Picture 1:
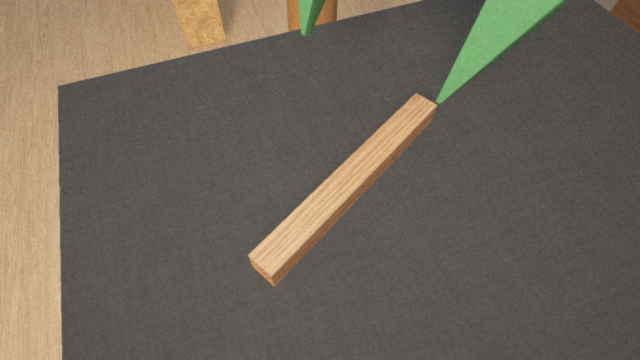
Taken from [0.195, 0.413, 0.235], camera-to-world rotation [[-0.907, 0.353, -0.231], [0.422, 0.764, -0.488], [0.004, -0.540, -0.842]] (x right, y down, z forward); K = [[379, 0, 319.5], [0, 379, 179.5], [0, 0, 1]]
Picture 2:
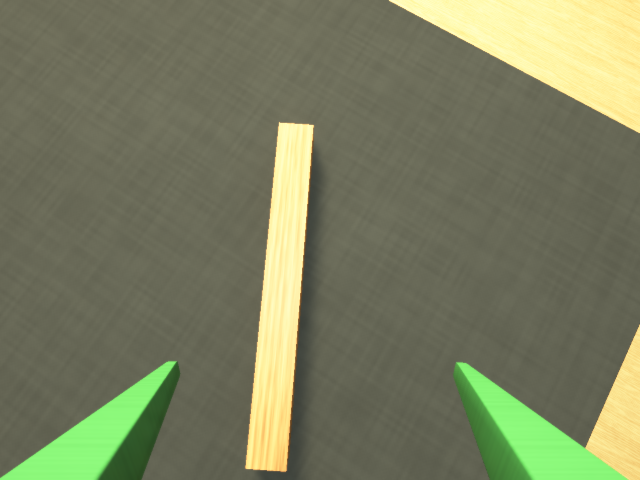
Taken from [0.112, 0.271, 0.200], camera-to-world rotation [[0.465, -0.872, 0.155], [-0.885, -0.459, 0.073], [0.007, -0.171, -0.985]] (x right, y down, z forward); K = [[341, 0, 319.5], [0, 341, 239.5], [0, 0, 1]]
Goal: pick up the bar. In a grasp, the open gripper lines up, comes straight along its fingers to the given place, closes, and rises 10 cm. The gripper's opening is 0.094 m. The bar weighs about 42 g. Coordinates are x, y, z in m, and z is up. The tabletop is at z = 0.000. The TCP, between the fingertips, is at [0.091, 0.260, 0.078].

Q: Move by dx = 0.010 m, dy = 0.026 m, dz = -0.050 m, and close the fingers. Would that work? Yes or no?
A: No

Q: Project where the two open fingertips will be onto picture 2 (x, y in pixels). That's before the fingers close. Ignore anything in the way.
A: [185, 303] and [375, 304]
